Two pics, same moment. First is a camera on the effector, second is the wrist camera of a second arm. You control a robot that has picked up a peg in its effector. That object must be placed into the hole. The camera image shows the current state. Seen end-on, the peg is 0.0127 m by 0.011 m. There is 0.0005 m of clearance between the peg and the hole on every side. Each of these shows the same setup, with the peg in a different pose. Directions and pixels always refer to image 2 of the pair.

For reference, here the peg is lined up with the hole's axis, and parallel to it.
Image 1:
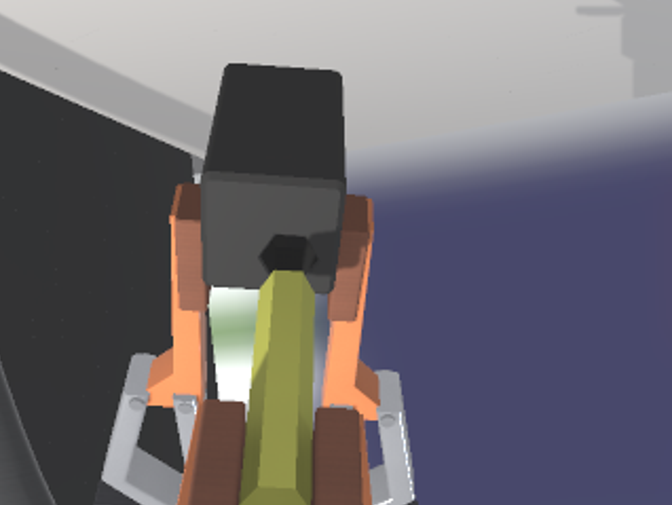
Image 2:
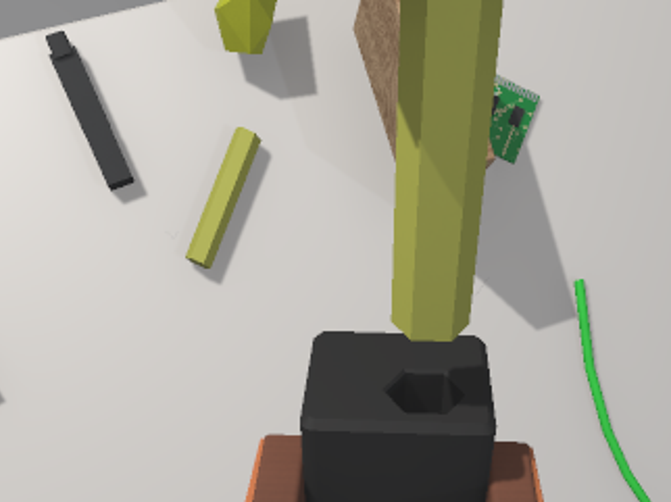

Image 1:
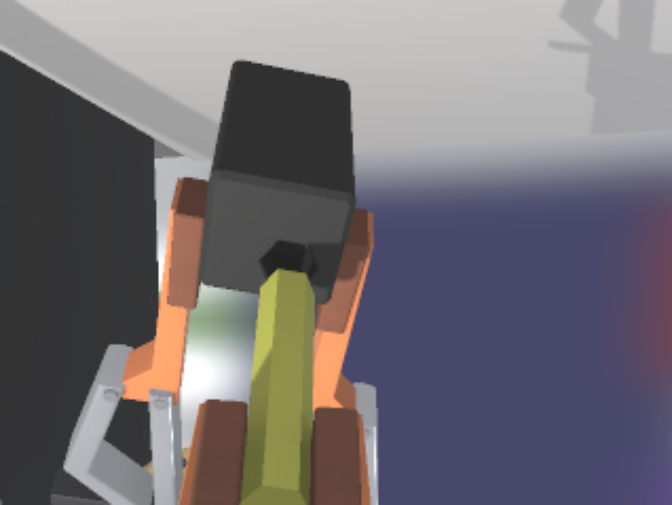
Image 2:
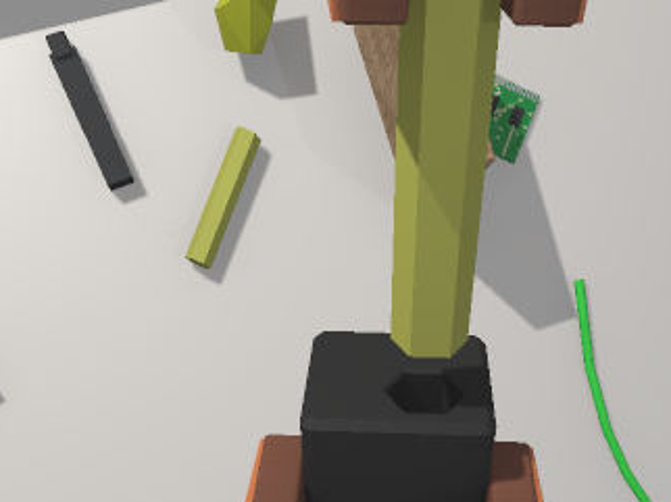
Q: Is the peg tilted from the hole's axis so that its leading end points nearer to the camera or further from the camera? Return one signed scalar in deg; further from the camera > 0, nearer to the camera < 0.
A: 0
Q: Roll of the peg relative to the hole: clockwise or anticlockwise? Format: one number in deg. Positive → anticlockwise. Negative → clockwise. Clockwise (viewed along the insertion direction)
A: 0
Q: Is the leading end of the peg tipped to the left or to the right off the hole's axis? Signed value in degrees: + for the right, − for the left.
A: 0
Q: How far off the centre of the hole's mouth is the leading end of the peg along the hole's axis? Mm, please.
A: 10.4 mm

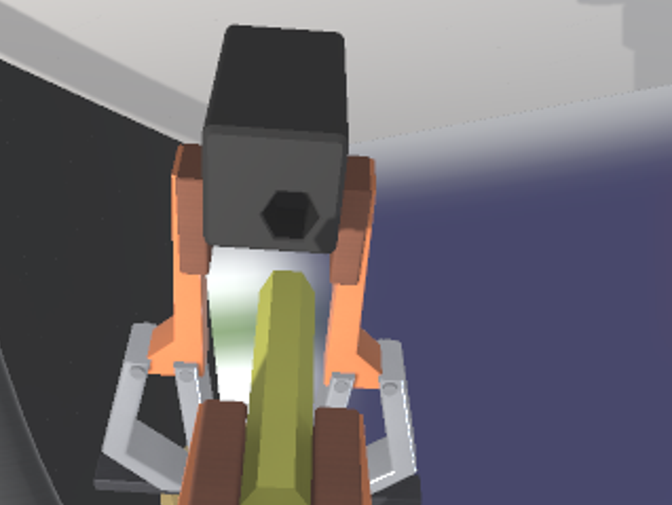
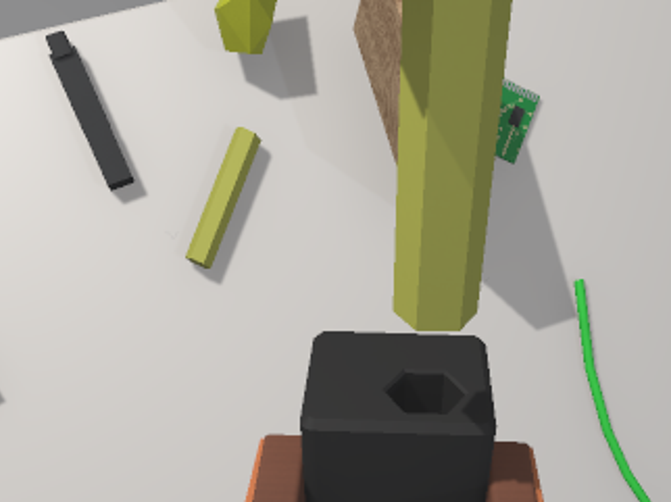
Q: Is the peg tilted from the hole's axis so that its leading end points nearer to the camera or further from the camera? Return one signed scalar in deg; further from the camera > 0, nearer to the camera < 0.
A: 0
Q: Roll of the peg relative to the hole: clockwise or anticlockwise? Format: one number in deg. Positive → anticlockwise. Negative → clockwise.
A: 2
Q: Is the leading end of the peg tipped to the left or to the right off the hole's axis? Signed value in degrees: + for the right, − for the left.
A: 0
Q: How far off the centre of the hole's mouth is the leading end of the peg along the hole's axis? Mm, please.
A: 19.6 mm

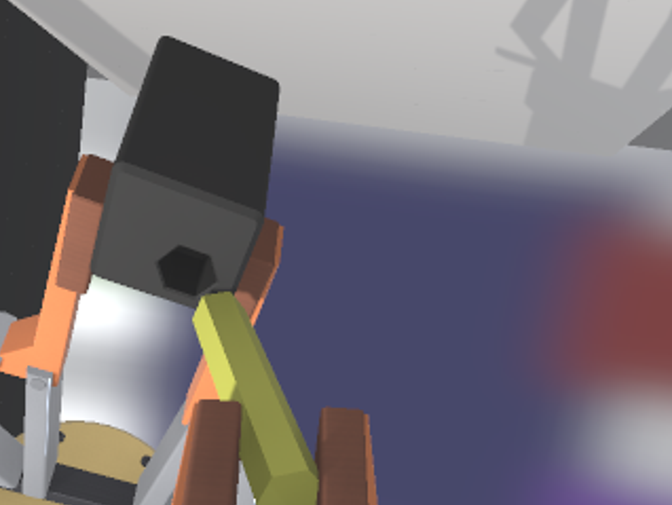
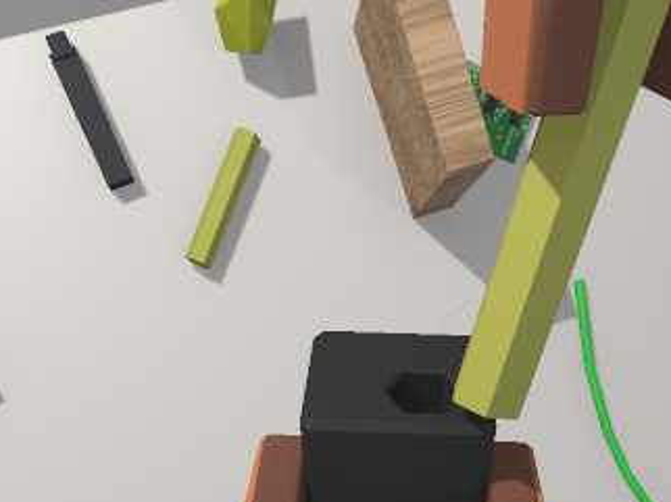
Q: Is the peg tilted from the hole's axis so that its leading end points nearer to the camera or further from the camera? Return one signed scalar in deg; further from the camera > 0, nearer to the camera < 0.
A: -16
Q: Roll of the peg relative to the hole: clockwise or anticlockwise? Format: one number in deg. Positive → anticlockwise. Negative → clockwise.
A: 23
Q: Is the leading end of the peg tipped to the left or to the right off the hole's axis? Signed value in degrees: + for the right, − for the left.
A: -12
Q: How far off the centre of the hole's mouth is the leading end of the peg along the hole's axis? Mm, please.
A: 2.3 mm
